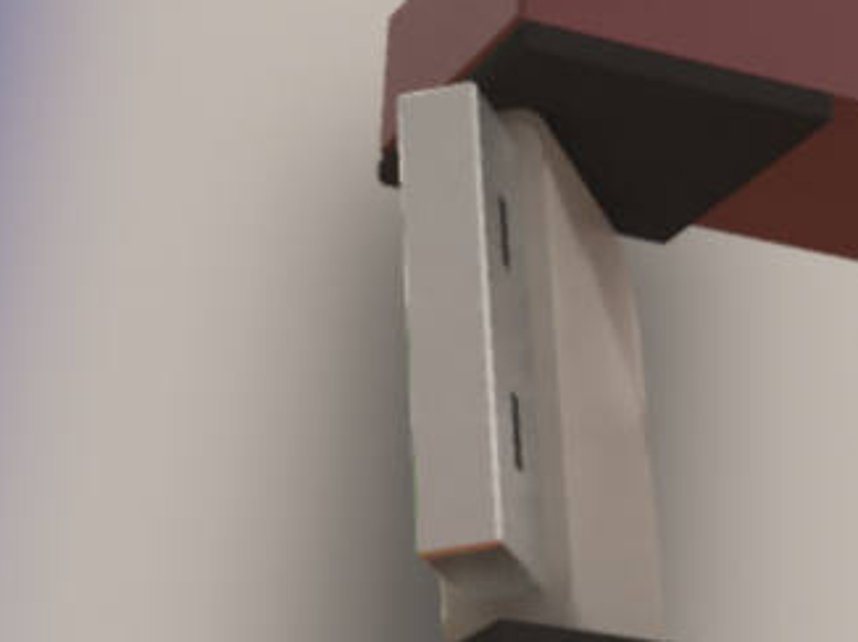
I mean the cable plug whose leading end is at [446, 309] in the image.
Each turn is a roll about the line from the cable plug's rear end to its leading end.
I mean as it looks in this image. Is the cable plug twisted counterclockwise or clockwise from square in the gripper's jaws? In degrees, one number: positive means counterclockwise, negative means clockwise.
+6
